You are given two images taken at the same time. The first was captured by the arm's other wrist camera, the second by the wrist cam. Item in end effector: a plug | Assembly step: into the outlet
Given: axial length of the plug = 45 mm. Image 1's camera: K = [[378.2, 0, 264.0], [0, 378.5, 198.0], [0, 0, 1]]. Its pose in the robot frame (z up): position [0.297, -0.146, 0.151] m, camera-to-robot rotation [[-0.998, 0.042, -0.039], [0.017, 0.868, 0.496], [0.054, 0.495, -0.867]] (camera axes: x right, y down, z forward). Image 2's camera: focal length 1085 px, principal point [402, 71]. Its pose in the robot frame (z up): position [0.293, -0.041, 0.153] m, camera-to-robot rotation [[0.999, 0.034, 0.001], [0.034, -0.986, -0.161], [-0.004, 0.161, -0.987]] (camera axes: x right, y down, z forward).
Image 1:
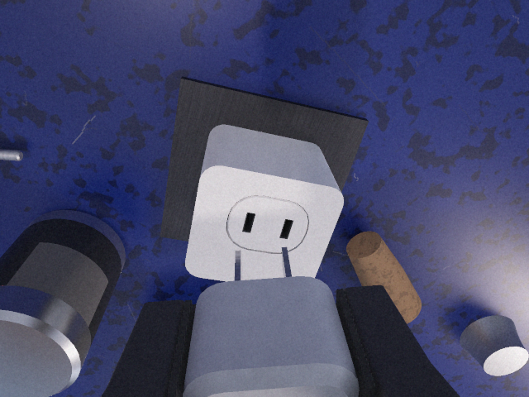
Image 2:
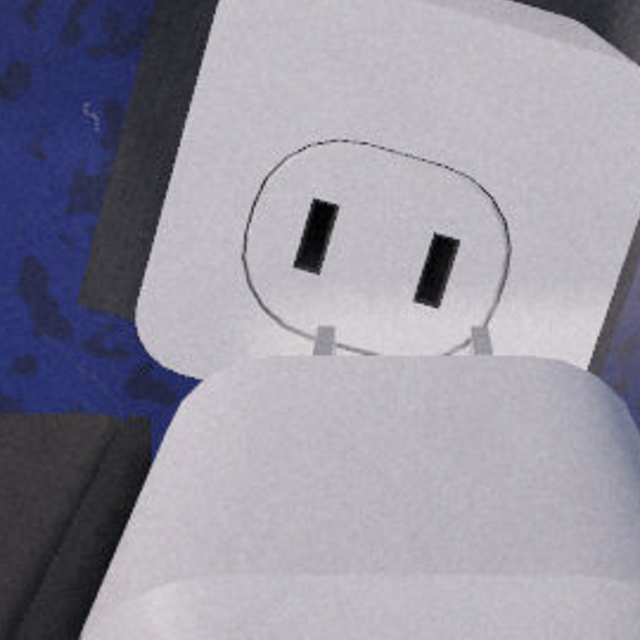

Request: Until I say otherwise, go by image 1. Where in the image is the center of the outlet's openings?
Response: [267, 226]
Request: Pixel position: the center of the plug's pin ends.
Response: [261, 257]
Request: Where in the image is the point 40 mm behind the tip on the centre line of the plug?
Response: [270, 389]
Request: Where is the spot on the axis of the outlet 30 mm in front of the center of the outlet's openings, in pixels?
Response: [274, 290]
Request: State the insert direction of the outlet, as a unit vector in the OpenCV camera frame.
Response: [-0.05, -0.49, 0.87]
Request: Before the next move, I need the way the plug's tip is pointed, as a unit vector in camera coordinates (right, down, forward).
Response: [-0.05, -0.48, 0.88]
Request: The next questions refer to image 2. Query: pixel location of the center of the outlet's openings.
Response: [376, 253]
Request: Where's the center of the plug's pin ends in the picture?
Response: [402, 359]
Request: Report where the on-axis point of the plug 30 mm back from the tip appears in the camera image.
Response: [402, 591]
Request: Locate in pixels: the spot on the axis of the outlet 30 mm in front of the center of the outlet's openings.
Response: [365, 386]
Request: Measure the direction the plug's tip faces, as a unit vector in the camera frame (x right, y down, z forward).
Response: [0.00, -0.18, 0.98]
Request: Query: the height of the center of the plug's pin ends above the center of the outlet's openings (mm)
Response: 19.2 mm
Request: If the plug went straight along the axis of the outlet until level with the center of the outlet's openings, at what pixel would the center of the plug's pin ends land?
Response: [403, 279]
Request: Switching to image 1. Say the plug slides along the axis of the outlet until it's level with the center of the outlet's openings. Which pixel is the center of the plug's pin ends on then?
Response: [258, 219]
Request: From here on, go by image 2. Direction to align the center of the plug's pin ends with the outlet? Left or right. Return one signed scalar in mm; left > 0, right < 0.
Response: 2.9
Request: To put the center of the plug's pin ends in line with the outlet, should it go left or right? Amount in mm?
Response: Left, 2.9 mm
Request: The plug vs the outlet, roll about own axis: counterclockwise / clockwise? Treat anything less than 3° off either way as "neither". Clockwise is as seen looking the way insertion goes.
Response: Counterclockwise
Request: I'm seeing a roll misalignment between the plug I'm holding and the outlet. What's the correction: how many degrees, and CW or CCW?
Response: 17° CW
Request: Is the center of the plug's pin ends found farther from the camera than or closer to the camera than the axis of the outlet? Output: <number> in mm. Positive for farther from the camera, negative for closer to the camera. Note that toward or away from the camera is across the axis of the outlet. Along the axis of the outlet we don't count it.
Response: 2.6
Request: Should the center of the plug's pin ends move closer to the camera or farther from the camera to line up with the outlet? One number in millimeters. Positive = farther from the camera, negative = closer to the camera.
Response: -2.6
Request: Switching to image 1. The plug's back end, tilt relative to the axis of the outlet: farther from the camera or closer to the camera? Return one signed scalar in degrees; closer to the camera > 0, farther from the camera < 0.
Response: 1
